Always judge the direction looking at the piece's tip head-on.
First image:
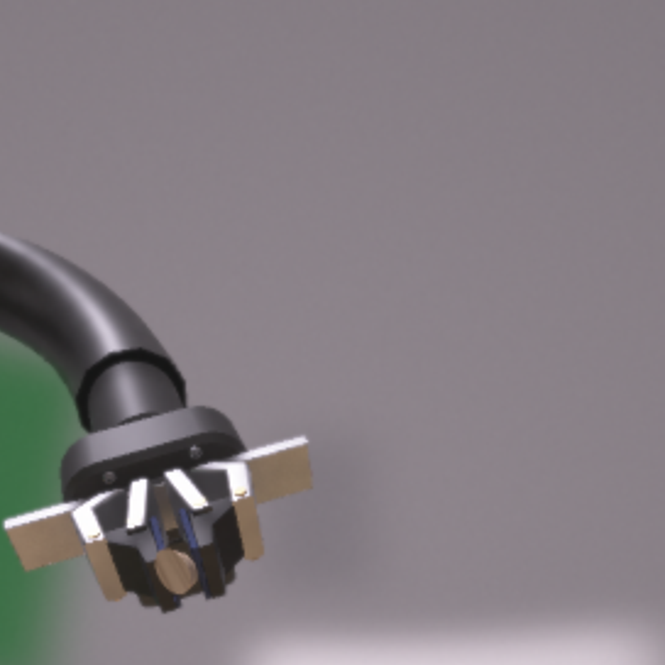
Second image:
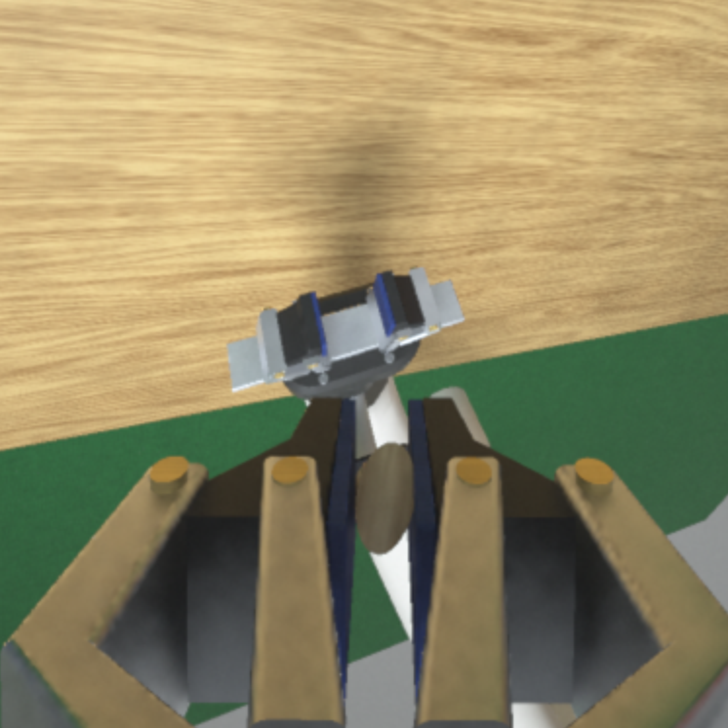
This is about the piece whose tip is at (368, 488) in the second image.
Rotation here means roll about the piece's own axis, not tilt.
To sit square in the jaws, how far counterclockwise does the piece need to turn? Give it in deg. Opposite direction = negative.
-12
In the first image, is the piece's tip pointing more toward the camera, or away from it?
Toward
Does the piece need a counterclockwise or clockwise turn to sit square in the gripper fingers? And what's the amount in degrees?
12° clockwise
